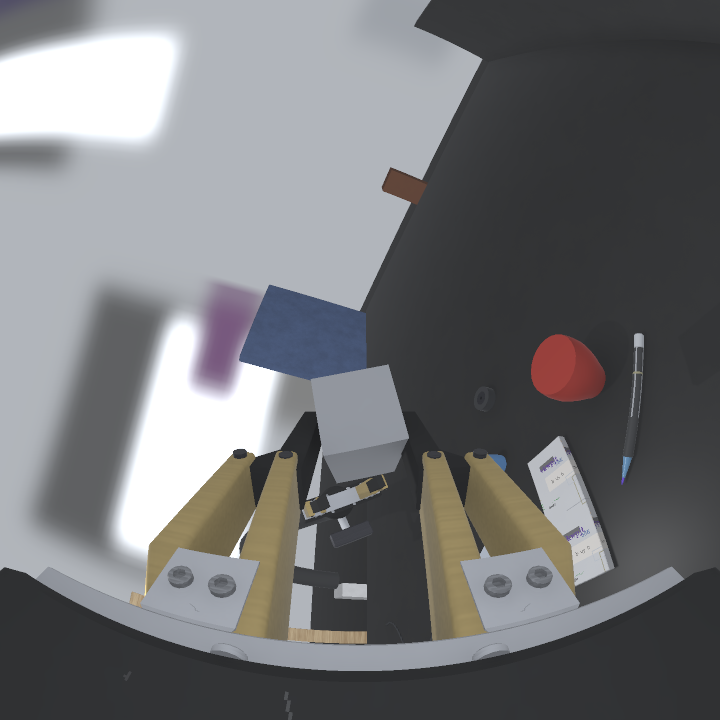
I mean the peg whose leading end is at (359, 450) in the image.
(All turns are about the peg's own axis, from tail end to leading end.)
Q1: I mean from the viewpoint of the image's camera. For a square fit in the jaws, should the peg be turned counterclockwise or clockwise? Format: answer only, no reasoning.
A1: Clockwise

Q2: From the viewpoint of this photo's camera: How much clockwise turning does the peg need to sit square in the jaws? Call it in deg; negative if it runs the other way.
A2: 12
